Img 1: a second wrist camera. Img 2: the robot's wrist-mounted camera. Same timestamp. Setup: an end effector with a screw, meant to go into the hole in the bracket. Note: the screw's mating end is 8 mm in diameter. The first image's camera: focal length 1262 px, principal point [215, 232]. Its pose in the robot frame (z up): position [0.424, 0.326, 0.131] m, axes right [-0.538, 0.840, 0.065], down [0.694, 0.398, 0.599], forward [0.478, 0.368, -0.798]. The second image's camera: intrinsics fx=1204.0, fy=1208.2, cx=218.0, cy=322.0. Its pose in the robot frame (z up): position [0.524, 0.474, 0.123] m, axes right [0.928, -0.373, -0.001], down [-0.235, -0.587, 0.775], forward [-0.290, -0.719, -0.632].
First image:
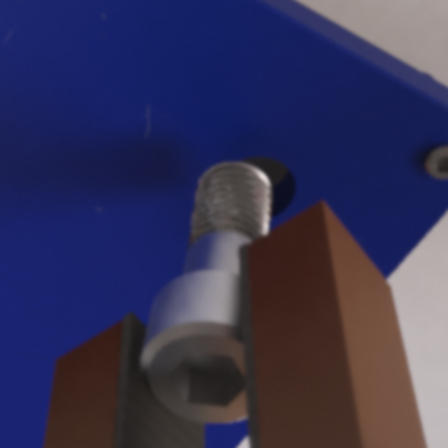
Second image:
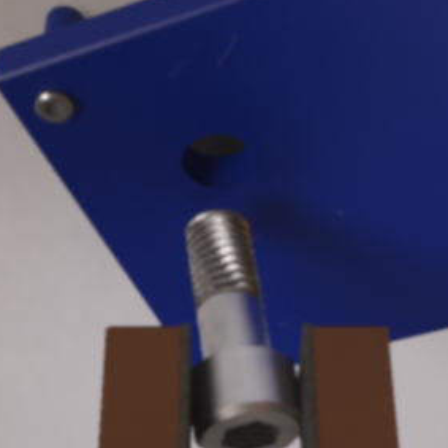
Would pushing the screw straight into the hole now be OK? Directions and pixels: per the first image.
Not yet. Swing the screw's back end 9° to the right, pivoting on its tip. Shift the screw 2 mm to the right and 5 mm further from the camera. Then slide it straight in.
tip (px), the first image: [235, 190]
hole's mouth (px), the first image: [256, 189]
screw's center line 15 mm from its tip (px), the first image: [222, 279]
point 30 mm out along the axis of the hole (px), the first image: [285, 373]
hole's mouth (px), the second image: [218, 161]
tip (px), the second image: [216, 228]
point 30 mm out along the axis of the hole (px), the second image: [217, 357]
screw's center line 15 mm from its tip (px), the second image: [233, 330]
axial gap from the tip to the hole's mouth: 6 mm
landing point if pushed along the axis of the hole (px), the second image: [216, 192]
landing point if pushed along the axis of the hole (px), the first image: [230, 158]
